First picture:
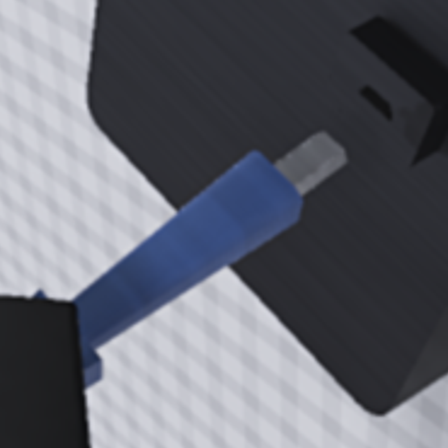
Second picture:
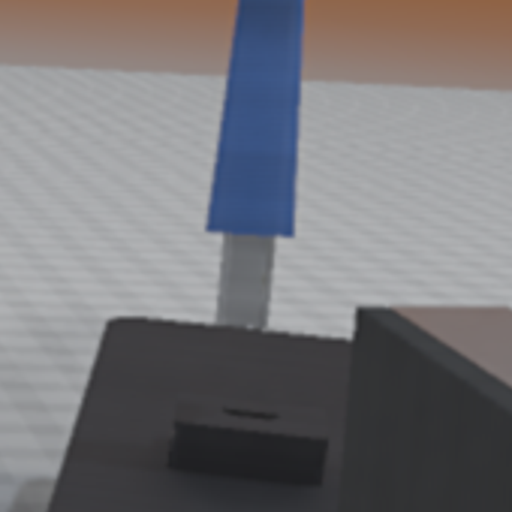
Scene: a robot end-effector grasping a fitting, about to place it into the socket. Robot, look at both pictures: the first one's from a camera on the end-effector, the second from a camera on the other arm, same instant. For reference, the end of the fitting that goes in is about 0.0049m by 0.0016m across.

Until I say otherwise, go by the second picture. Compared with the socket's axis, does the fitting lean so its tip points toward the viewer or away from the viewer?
toward
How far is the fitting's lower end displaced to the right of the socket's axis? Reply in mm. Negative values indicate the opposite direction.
-2.0
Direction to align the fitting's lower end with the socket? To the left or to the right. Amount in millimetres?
2.0 mm right
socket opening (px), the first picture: (377, 100)
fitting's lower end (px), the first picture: (333, 144)
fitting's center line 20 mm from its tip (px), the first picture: (194, 244)
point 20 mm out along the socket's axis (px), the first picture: (241, 177)
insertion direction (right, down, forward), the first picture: [0.84, -0.46, 0.30]
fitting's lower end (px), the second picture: (241, 326)
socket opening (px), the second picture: (250, 414)
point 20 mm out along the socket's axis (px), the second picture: (279, 206)
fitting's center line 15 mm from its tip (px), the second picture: (256, 165)
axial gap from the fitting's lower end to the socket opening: 8.5 mm
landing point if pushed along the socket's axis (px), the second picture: (229, 412)
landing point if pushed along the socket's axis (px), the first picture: (389, 112)
